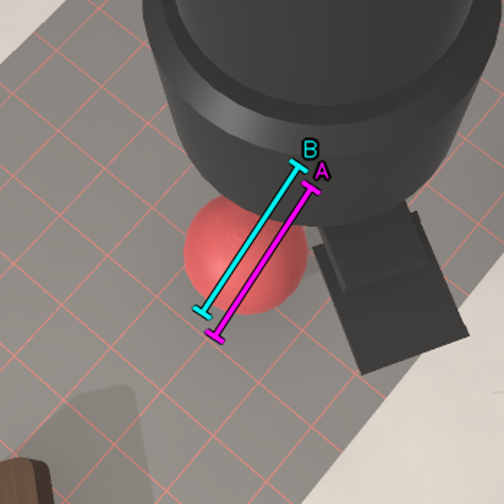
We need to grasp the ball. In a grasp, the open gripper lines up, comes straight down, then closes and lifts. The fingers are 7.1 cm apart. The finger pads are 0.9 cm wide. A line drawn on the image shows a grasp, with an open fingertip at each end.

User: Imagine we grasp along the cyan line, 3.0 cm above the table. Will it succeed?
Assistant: Yes
